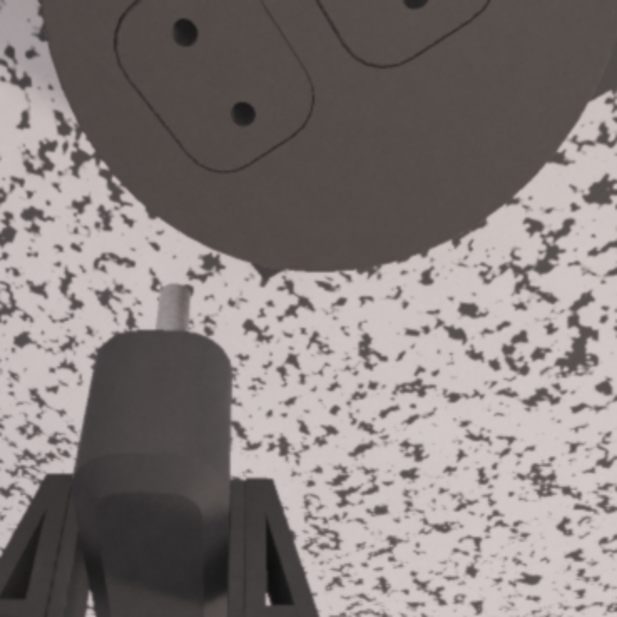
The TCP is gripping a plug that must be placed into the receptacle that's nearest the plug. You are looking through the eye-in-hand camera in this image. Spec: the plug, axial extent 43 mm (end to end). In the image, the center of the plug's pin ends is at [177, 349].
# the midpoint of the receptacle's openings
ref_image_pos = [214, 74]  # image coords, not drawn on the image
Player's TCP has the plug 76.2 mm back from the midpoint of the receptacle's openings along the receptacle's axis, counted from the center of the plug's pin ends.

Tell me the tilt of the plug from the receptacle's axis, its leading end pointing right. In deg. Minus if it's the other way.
-5
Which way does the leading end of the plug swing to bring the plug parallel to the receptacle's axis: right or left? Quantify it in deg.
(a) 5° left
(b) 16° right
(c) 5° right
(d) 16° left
c
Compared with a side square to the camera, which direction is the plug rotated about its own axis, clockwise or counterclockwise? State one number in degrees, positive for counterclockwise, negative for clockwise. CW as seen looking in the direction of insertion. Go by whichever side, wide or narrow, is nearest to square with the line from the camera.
6
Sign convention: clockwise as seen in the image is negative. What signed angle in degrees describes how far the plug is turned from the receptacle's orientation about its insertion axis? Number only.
-38
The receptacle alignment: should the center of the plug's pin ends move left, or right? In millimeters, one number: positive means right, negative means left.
-6.1
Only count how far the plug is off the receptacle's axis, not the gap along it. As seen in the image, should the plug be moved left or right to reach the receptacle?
Left
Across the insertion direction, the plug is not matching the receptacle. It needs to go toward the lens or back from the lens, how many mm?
Toward the lens, 4.2 mm.
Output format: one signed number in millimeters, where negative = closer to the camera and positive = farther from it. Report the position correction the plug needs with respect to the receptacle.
-4.2
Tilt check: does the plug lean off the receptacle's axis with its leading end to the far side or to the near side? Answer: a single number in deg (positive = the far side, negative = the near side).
4
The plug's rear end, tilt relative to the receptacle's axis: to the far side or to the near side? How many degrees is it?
near side, 4°
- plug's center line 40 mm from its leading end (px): [157, 568]
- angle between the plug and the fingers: 0°
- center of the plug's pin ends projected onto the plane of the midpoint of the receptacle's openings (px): [238, 104]
